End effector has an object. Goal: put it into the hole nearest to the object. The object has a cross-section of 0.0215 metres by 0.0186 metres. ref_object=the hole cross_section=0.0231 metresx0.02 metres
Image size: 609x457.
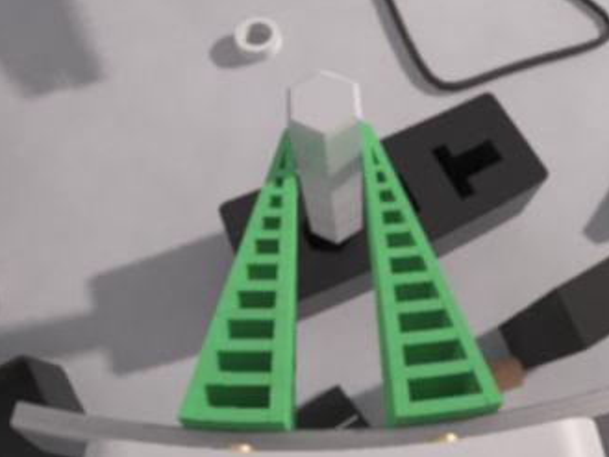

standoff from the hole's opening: 11.4 mm
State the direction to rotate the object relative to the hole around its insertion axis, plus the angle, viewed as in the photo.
counterclockwise, 22°
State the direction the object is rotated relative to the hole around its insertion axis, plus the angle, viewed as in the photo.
clockwise, 22°
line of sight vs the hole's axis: 19 degrees
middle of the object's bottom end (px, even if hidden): (336, 217)
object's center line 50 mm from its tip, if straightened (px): (334, 160)
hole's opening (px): (327, 228)
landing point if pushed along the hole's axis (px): (336, 227)
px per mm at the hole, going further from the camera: 2.3
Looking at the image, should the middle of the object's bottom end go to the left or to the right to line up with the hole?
left
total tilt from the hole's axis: 2 degrees
